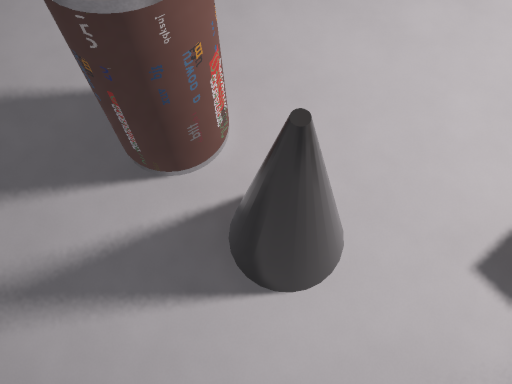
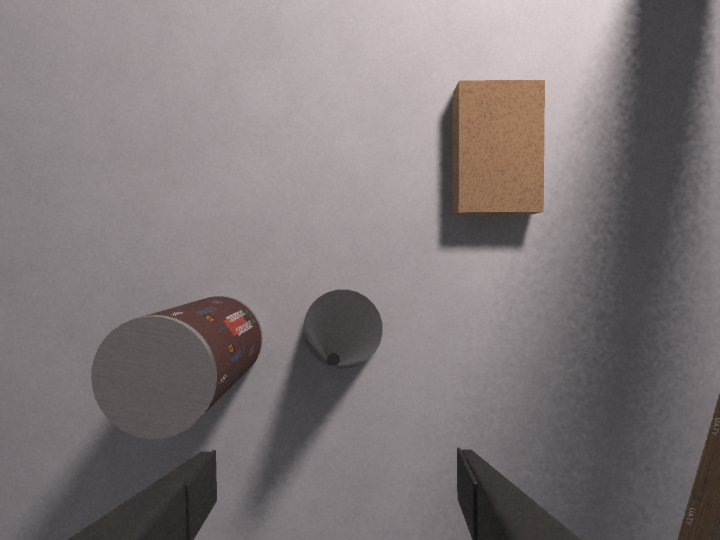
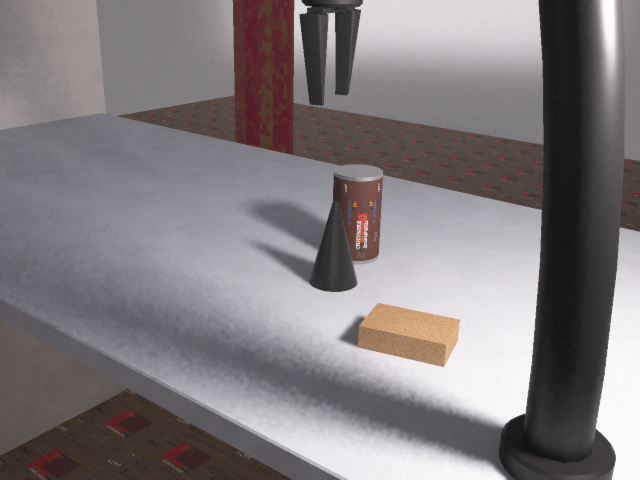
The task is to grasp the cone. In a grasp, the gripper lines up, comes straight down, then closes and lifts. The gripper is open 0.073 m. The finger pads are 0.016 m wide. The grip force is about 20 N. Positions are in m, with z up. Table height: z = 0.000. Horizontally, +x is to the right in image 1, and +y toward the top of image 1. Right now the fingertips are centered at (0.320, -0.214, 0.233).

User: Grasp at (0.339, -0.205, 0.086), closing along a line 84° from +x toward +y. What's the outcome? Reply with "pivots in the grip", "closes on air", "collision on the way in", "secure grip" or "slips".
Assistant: closes on air
